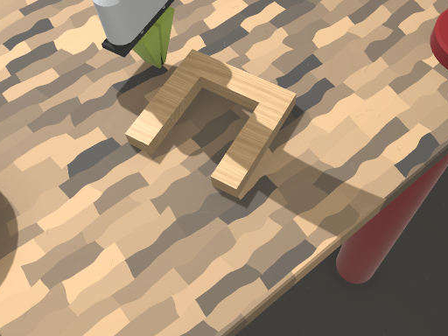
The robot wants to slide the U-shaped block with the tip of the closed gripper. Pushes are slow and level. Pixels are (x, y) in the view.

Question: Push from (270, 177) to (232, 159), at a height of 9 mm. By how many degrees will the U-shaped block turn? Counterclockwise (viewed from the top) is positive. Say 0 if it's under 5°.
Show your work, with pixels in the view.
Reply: In the view, it goes mostly left.
The center of mass is at (218, 110).
The push's line passes below the center of mass.
Pushing left, below the center of mass, turns it clockwise.
Answer: -11
